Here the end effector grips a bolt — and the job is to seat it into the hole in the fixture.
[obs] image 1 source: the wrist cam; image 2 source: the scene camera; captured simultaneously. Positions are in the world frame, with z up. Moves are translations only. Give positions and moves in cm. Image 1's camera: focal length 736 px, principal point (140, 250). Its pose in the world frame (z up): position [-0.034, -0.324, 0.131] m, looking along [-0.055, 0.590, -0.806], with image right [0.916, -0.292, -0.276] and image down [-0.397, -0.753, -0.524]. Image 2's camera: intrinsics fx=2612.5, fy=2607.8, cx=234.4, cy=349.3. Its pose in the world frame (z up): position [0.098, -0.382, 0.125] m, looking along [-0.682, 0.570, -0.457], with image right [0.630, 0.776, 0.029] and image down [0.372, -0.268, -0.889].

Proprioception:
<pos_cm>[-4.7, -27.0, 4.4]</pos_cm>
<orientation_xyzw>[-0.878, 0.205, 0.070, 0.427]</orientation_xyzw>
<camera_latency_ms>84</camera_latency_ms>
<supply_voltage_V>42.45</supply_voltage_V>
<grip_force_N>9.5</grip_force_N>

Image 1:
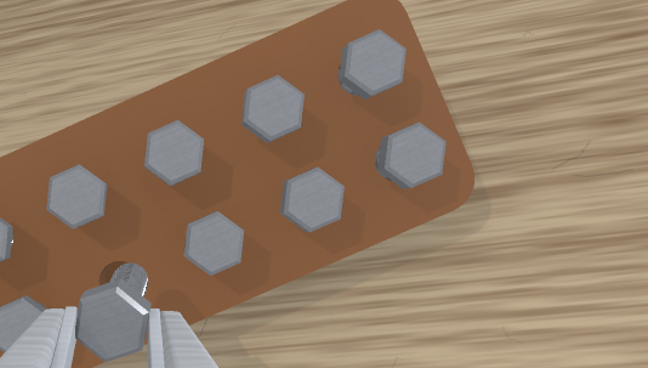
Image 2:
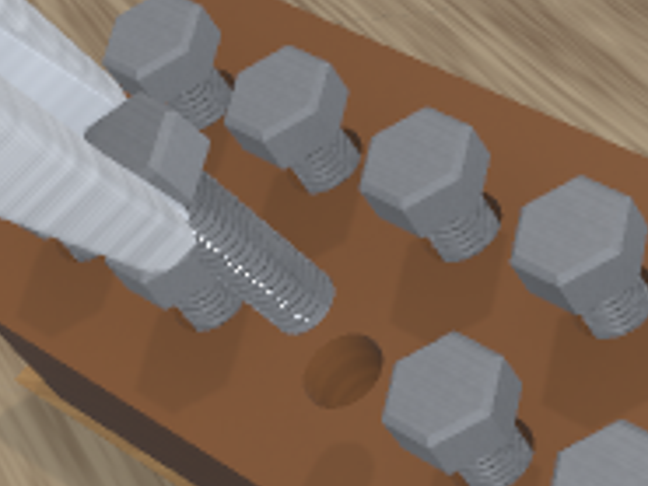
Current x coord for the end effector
-4.7
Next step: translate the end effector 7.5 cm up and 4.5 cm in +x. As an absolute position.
[-0.2, -27.0, 11.9]
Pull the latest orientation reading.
[-0.878, 0.205, 0.070, 0.427]
